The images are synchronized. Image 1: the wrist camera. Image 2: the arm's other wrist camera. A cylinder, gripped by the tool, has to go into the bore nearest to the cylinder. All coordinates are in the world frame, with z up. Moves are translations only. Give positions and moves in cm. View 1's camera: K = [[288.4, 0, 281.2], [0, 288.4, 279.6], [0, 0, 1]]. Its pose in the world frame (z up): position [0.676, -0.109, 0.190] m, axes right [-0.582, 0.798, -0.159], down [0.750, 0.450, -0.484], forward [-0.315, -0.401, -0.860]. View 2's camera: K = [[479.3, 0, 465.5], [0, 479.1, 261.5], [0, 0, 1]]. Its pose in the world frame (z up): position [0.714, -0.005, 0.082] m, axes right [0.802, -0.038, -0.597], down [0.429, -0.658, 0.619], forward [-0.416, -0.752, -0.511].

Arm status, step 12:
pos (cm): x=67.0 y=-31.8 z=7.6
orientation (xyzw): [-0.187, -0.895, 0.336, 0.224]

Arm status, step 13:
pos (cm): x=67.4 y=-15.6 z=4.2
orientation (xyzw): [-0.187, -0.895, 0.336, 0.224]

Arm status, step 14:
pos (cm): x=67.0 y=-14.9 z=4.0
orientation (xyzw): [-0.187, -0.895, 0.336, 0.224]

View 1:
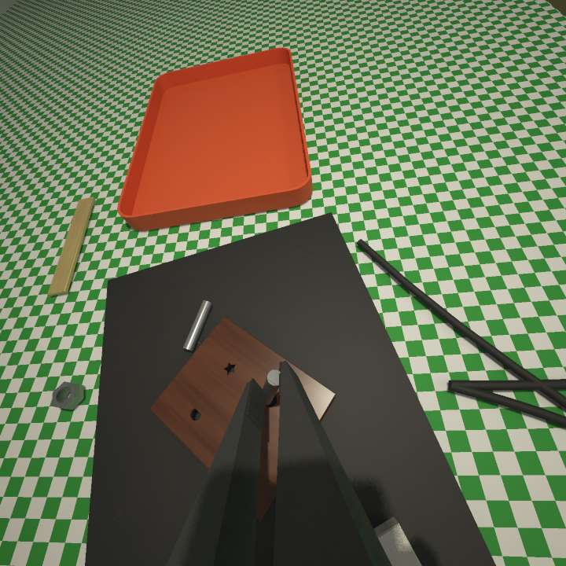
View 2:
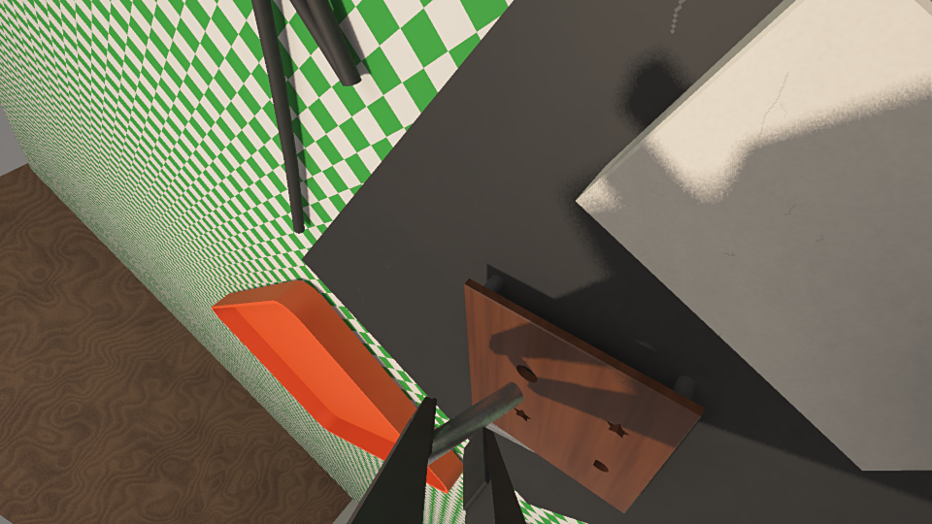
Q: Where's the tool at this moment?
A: x=67.0 y=-14.9 z=4.0
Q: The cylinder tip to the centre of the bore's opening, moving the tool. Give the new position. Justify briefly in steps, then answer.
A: Now at x=67.0 y=-14.9 z=4.0
Move by x=0.0 y=0.1 z=-0.7
x: 67.0 + 0.0 = 67.0
y: -14.9 + 0.1 = -14.8
z: 4.0 - 0.7 = 3.3
Final answer: x=67.0 y=-14.8 z=3.3
